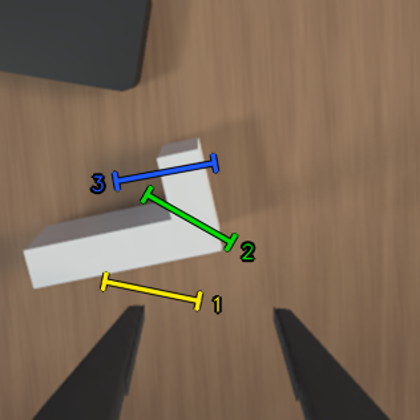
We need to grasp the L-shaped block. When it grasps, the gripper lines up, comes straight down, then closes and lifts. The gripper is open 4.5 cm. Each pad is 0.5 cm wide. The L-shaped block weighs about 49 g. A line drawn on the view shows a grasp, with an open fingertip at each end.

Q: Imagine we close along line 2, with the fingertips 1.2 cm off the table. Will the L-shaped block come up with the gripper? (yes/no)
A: yes
